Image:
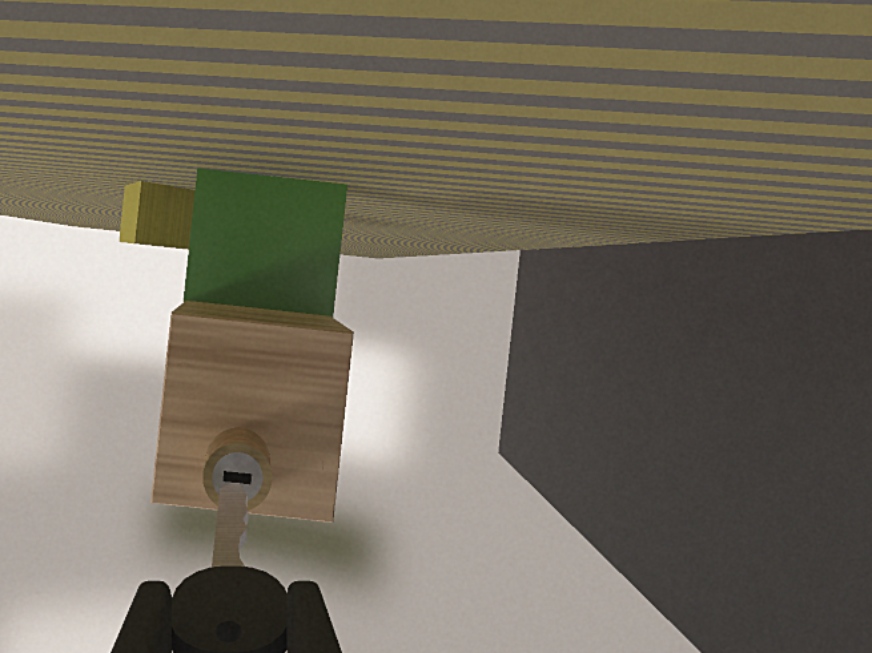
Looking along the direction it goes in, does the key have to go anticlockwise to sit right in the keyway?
No

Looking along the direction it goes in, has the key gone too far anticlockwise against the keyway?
Yes

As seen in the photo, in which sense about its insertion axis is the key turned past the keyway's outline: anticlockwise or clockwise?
anticlockwise
